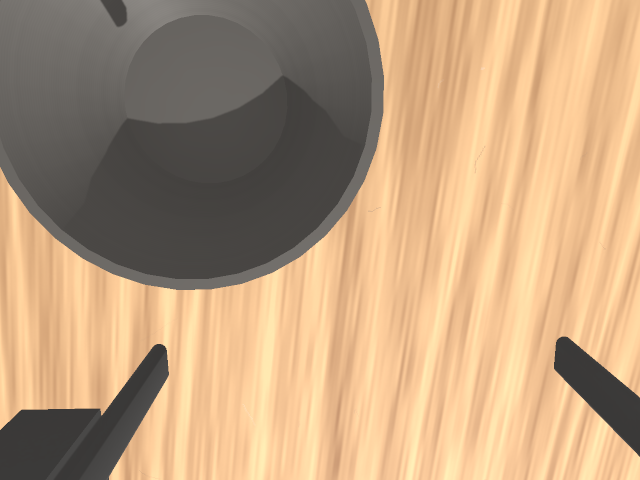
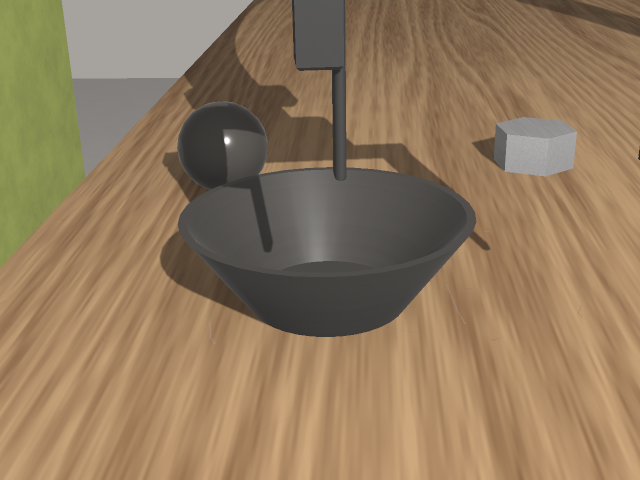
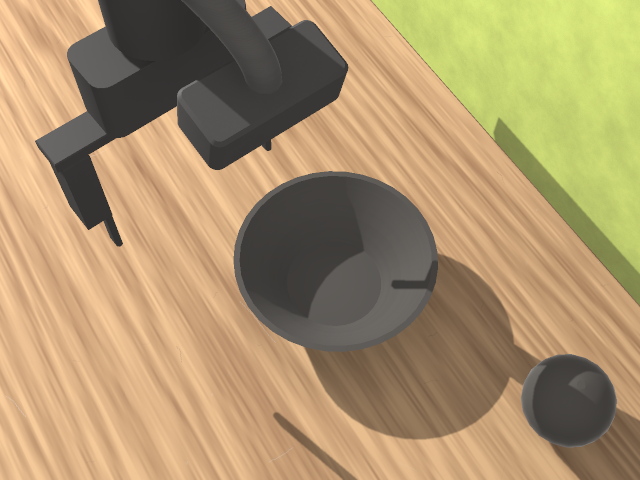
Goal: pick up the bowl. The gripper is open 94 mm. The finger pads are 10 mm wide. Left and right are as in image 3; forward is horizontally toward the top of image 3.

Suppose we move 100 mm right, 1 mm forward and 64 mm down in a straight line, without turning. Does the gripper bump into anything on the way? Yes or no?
Yes
